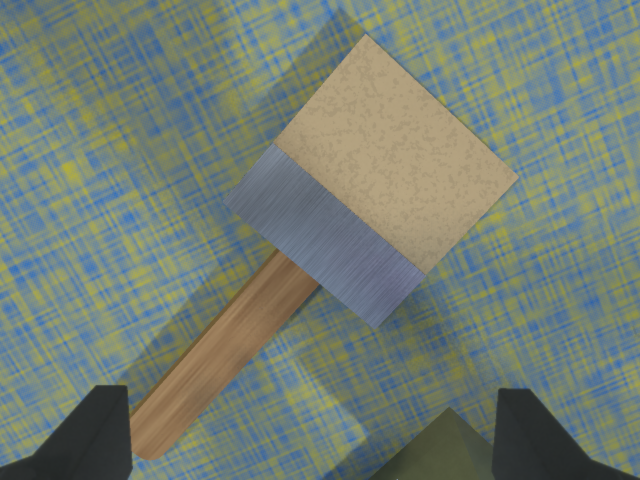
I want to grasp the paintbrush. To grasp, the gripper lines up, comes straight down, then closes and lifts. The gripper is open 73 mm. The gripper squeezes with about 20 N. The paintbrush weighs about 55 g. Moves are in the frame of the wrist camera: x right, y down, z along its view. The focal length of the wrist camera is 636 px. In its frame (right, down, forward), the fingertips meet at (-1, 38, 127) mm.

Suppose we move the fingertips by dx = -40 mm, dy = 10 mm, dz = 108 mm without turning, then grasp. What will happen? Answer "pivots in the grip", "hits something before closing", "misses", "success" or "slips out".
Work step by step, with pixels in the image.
Open fingertips: (108, 369) and (305, 371)
Their height above the table: 4 mm
Way in: clear.
The fingers overlap it by 8 mm from their tips.
Width at the pads: 38 mm
Once gripped, the pads press on it head-on.
Weight: about 55 g
Center of mass: (318, 242), 65 mm horizontally from the middle of where it's gripped
The pads can hold that.
Answer: success

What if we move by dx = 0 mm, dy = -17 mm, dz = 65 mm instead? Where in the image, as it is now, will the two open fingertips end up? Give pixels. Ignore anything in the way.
(194, 309) and (435, 311)

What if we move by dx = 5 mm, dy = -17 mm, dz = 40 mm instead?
(195, 319) and (473, 322)
